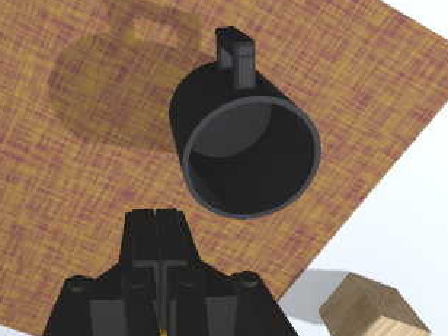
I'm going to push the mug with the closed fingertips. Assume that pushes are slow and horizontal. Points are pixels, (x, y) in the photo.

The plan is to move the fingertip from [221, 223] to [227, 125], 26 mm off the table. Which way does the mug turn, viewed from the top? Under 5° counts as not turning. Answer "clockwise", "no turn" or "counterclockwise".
no turn
